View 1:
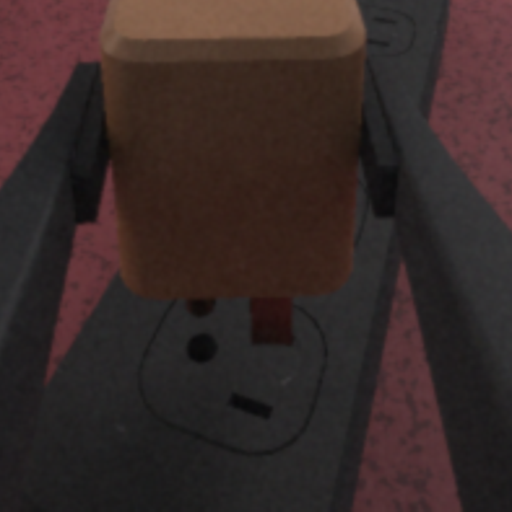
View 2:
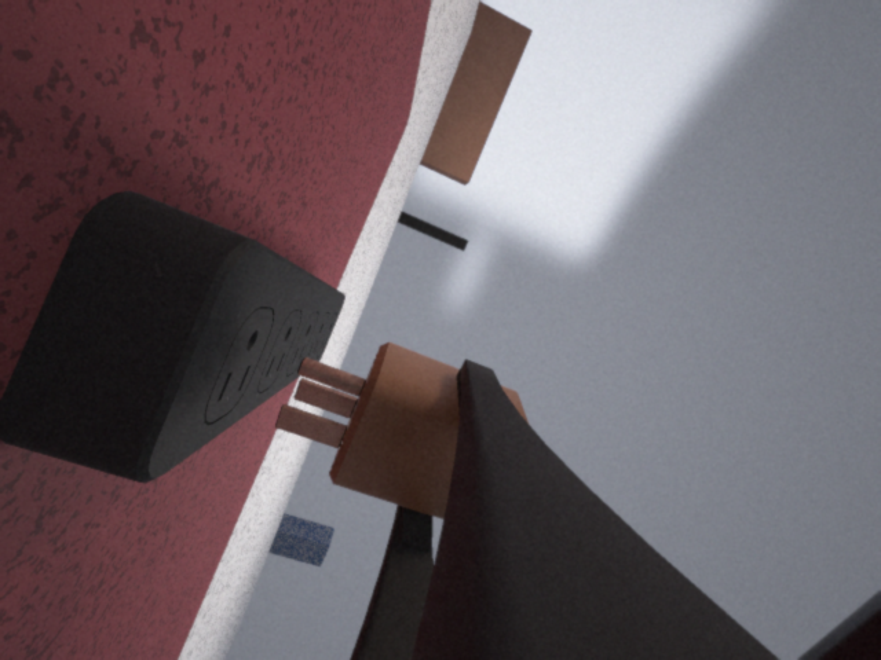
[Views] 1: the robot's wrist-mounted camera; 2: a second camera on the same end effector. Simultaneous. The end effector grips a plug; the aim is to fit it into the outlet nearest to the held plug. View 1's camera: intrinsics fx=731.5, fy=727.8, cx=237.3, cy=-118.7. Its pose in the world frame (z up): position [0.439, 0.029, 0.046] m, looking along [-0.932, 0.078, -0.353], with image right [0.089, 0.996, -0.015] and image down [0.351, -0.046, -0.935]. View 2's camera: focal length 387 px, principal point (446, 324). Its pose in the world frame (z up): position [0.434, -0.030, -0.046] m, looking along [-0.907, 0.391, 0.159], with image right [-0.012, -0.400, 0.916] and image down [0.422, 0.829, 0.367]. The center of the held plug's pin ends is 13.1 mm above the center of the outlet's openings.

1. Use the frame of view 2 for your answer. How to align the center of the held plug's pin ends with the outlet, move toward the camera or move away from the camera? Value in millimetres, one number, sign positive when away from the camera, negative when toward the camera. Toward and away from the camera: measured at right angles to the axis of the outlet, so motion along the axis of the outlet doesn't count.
0
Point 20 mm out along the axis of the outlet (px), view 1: (231, 270)

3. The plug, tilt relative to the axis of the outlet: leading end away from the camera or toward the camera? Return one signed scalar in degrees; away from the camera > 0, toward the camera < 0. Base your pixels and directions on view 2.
0
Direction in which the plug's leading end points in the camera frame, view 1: [0.01, 0.93, 0.36]
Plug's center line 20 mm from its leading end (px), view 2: (369, 411)
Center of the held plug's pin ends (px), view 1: (237, 305)
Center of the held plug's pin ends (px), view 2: (293, 384)
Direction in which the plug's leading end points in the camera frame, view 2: [-0.91, -0.37, -0.16]

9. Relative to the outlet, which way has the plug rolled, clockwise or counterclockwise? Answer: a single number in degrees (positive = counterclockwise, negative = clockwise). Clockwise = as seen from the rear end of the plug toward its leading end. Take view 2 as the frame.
21
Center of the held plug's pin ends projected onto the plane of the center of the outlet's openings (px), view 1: (238, 362)
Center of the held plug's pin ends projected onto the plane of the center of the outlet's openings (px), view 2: (241, 366)
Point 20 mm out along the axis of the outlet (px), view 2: (322, 390)
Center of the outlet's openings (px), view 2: (243, 362)

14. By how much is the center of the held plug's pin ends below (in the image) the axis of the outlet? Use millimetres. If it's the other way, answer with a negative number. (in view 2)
1

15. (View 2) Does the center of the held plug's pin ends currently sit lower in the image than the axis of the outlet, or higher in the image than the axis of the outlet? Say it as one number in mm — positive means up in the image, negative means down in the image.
-1
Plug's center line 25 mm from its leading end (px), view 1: (235, 184)
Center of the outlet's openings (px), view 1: (234, 359)
